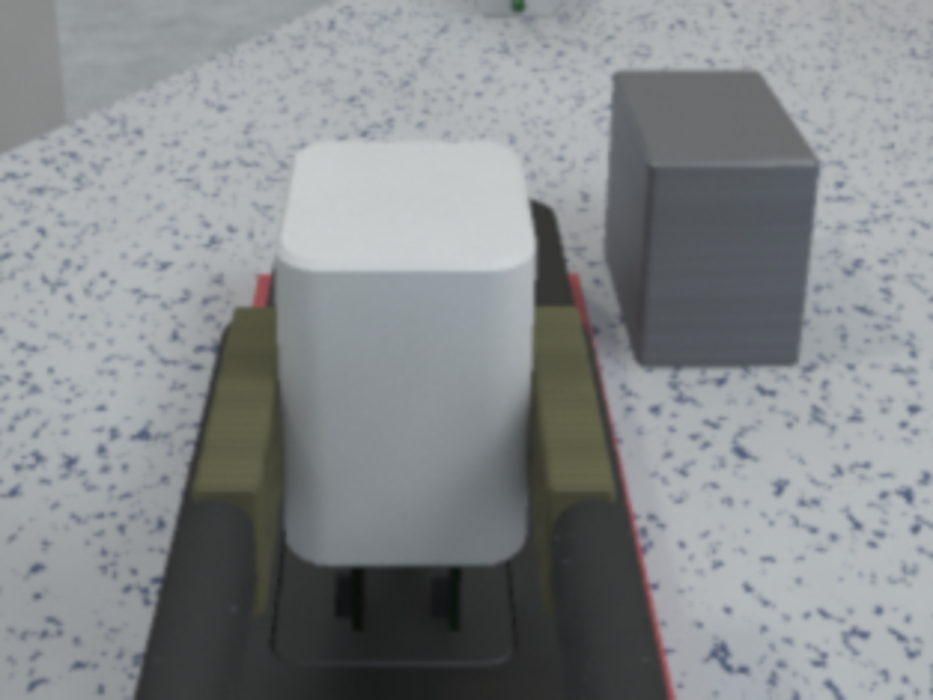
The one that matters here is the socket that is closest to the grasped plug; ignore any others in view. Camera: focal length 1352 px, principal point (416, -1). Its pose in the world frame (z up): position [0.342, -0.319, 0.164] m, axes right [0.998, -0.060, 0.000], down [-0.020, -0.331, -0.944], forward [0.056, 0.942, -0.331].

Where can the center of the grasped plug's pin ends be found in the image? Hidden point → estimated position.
(406, 587)
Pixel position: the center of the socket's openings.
(394, 566)
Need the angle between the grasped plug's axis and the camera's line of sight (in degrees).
47°
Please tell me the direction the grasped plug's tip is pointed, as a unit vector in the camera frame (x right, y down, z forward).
[0.00, 0.94, 0.33]
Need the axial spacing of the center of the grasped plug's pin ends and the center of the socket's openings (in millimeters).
0.2 mm
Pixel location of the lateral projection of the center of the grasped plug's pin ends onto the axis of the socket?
(394, 566)
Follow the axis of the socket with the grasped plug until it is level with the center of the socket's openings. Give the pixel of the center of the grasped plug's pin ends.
(406, 588)
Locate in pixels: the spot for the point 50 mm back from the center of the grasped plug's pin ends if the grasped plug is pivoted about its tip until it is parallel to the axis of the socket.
(405, 265)
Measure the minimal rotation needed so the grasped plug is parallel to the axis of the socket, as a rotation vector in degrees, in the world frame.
[0, 0, 0]
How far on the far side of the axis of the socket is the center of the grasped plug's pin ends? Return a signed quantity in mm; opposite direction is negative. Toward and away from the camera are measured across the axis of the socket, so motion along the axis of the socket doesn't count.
-4.0
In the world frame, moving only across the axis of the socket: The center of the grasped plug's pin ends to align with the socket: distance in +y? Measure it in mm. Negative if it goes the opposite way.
4.0
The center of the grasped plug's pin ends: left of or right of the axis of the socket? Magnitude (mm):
right, 1.6 mm
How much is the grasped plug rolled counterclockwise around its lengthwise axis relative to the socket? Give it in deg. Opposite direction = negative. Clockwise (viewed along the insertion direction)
0
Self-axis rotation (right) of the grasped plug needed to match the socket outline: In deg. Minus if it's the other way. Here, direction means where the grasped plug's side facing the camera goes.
0
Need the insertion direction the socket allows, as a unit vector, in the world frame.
[0.00, 0.00, -1.00]
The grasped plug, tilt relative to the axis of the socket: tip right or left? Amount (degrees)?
0°
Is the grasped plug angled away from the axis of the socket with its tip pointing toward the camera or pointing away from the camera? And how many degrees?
0°
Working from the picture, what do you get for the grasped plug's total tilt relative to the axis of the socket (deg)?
0°
